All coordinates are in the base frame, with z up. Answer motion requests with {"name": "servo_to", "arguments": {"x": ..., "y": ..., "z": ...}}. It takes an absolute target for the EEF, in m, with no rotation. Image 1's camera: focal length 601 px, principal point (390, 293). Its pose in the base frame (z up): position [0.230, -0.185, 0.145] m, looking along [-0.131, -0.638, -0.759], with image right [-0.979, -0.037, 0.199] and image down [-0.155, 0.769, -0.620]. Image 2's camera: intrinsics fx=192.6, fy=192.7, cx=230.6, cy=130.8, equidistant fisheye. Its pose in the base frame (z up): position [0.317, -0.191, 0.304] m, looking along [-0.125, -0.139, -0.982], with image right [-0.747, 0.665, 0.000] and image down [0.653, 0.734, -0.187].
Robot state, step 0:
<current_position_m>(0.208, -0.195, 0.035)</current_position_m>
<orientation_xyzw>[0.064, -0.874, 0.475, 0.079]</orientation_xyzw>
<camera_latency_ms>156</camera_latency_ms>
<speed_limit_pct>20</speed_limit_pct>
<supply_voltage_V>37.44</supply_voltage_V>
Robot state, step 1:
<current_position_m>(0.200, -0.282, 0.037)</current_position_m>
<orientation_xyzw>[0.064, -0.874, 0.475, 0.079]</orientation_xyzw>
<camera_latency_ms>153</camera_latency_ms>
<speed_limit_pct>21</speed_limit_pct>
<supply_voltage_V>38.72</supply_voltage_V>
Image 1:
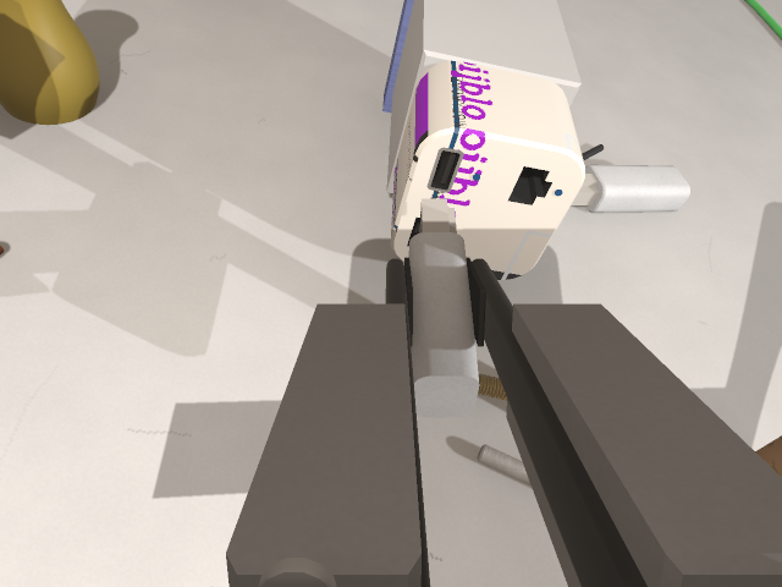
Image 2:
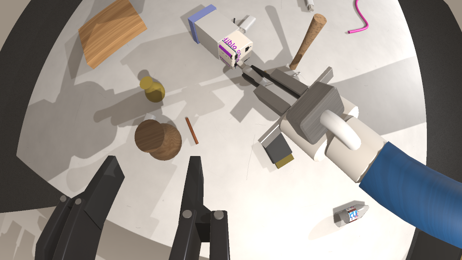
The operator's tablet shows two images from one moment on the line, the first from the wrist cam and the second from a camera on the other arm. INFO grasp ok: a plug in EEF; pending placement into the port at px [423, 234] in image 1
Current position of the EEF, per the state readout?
(0.200, -0.282, 0.037)
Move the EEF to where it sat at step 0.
{"name": "servo_to", "arguments": {"x": 0.208, "y": -0.195, "z": 0.035}}
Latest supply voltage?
38.72 V
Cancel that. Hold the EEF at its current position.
{"name": "servo_to", "arguments": {"x": 0.200, "y": -0.282, "z": 0.037}}
